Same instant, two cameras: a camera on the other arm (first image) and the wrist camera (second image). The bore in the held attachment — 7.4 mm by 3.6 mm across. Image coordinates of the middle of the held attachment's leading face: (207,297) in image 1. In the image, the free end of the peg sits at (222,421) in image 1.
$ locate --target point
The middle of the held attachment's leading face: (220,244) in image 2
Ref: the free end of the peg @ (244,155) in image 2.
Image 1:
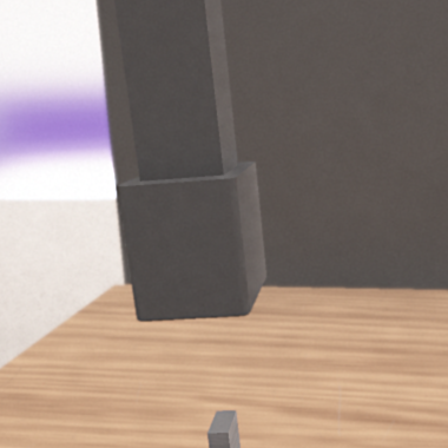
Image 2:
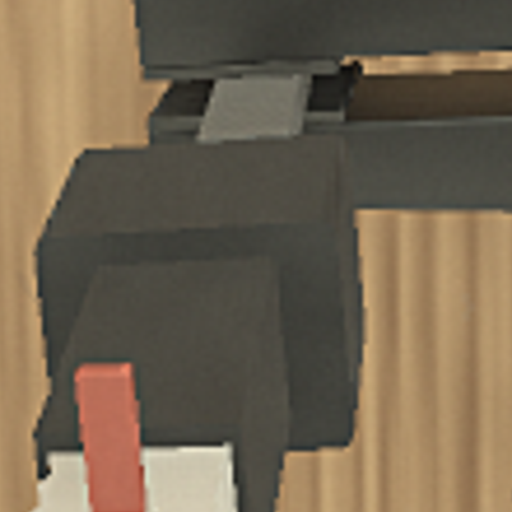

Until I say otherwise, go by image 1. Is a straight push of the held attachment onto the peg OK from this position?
Yes. It's lined up and straight, so slide it straight on.
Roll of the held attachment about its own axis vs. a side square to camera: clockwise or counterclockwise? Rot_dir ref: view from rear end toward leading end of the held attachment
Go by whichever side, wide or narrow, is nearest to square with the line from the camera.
Clockwise
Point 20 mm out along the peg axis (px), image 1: (206,290)
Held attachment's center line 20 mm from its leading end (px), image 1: (189,153)
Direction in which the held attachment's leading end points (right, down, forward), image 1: [0.08, 0.96, 0.25]
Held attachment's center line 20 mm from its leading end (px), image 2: (190,360)
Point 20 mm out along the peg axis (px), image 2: (219,250)
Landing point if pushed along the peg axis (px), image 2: (244,155)
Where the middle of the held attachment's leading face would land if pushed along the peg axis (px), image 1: (222,421)
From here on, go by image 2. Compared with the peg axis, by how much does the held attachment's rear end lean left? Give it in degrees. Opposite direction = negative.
0
